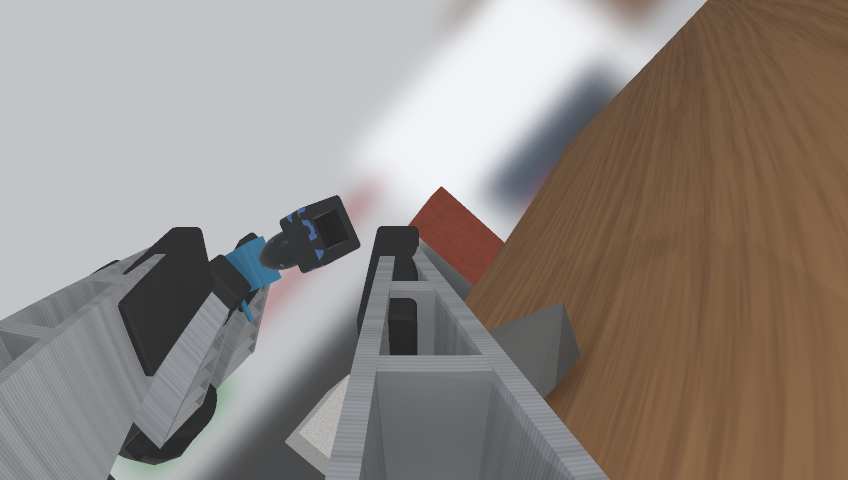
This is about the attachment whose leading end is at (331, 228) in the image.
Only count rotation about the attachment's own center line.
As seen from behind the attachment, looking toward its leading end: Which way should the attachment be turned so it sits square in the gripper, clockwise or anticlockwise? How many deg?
11° clockwise
